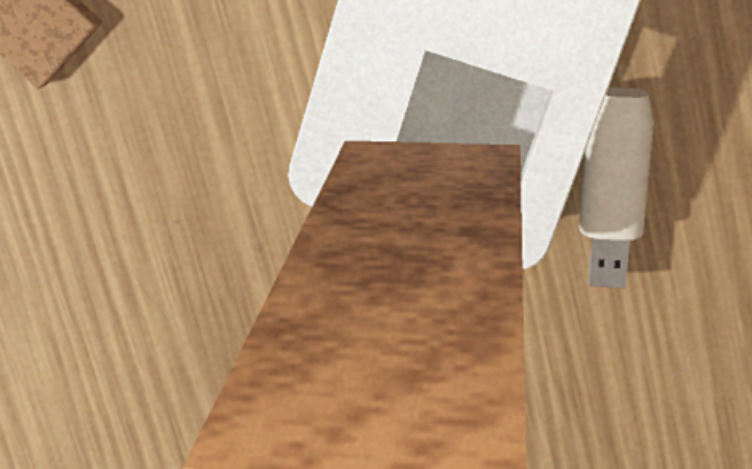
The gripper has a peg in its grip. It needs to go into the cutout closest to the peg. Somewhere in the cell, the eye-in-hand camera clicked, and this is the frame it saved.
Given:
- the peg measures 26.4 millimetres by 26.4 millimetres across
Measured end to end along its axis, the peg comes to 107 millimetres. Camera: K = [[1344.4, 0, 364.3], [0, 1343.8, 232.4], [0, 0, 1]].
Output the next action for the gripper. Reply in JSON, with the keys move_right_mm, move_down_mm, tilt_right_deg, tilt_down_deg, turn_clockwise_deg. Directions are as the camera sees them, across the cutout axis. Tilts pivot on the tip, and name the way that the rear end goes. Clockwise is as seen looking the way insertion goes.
{"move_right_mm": 3.6, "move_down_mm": 1.6, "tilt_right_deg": 0, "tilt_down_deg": 0, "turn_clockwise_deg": 17}
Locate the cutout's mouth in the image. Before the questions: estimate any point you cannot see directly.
(468, 133)
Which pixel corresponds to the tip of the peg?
(431, 224)
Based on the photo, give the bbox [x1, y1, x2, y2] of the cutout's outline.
[385, 49, 553, 213]
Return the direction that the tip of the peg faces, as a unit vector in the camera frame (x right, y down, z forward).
[0.11, -0.31, 0.95]
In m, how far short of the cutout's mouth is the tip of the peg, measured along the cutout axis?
Hard to tell when looking along the axis: about 0.0450 to 0.0730 m. A side view would settle it.
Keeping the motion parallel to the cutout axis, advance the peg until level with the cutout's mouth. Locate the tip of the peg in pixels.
(450, 124)
